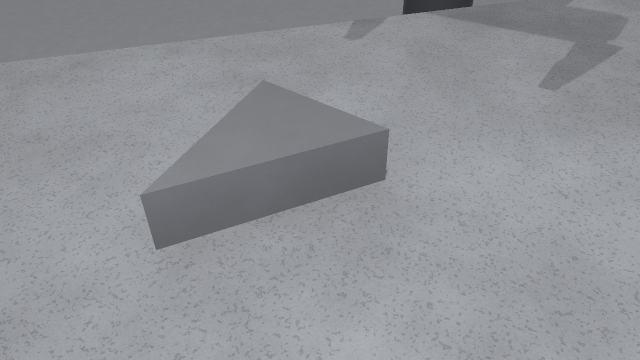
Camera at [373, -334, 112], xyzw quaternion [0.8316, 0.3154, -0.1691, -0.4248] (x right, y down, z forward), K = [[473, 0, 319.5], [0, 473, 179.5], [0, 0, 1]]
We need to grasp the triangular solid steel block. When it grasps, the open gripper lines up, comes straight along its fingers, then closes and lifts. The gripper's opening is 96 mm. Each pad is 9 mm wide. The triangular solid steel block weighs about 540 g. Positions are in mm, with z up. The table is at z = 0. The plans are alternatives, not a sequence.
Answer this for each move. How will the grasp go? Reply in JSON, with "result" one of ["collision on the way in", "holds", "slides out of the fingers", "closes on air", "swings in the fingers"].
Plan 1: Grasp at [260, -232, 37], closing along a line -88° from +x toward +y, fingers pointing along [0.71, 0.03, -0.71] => {"result": "closes on air"}
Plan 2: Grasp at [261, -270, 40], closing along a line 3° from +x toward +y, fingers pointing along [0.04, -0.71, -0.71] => {"result": "closes on air"}
